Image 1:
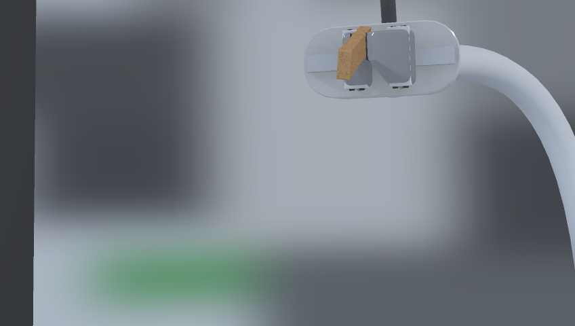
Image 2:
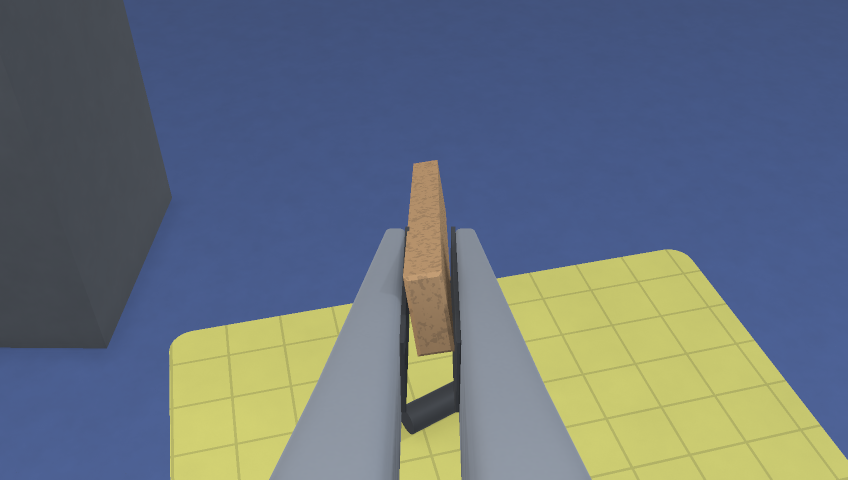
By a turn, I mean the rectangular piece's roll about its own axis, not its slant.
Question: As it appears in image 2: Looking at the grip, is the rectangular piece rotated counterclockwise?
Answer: yes
